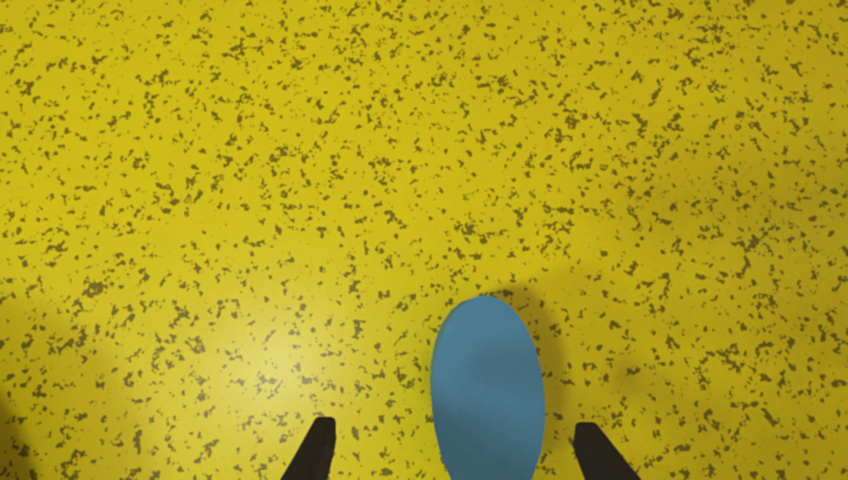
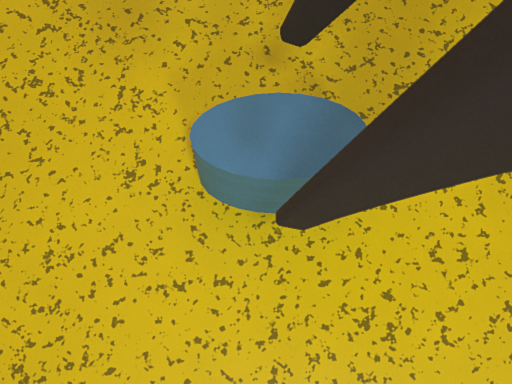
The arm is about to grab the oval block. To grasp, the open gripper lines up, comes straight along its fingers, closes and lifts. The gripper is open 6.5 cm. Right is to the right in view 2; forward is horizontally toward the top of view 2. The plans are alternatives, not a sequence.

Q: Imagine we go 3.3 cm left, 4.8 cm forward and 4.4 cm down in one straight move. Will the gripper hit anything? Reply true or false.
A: true

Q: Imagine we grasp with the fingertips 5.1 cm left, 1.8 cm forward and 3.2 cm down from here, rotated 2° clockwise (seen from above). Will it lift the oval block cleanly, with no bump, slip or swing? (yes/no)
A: no

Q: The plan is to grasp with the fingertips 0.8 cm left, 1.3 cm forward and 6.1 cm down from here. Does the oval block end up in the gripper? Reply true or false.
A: true

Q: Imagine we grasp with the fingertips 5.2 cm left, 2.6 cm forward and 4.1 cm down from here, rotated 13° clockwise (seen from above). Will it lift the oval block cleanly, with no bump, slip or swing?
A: No

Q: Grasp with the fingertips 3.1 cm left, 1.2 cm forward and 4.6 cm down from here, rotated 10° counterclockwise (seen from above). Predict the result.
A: It's held firmly, and lifts cleanly.
